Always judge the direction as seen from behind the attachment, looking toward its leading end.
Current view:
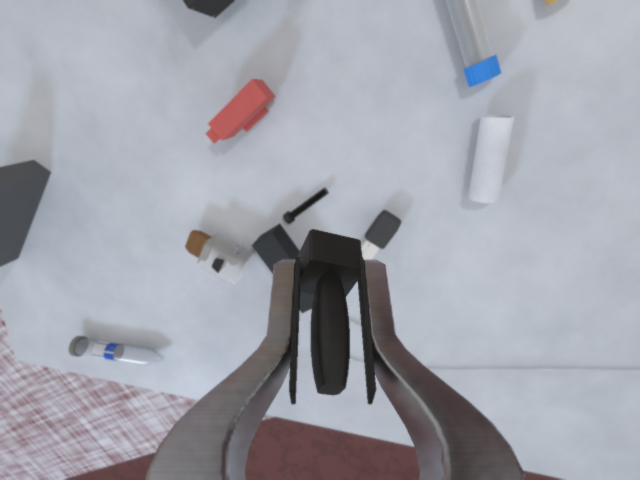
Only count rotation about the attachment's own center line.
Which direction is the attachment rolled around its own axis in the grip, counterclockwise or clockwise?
Clockwise
